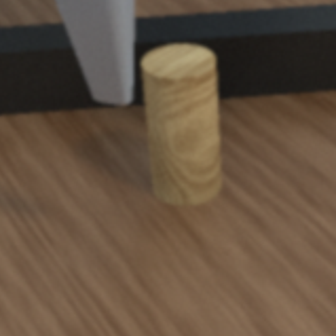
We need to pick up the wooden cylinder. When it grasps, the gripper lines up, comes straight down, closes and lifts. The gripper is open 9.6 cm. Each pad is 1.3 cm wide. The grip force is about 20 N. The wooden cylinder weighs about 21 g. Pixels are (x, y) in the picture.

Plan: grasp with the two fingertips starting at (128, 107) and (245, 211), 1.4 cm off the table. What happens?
It's held firmly, and lifts cleanly.
